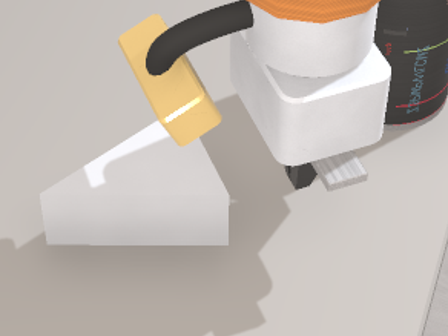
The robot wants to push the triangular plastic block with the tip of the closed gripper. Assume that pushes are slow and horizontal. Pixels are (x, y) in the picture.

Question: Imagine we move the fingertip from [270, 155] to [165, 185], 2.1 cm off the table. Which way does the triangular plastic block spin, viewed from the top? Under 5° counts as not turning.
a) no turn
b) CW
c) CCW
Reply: a

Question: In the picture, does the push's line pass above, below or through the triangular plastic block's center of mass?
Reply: Through it

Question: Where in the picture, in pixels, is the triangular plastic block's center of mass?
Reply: [152, 189]

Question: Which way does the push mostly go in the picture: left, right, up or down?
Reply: left
